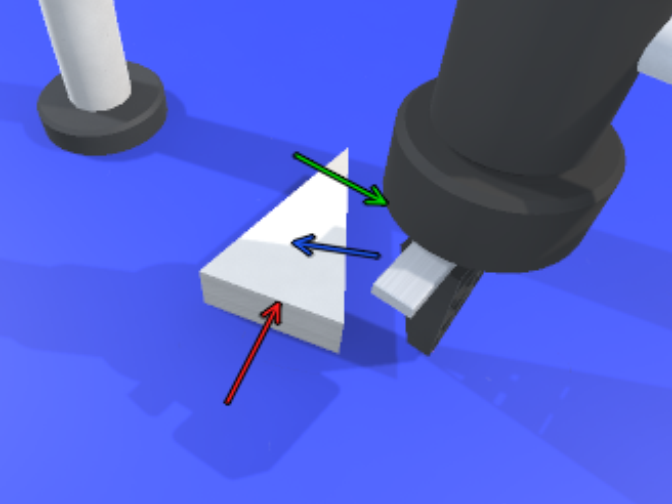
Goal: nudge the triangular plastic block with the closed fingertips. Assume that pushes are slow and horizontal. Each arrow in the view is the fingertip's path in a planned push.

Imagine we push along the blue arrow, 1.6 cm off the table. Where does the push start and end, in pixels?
From (377, 255) to (295, 242)

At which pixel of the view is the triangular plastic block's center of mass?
(298, 255)

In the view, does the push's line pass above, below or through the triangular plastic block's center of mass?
Above it

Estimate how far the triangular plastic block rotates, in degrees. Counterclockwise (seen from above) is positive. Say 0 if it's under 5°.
16
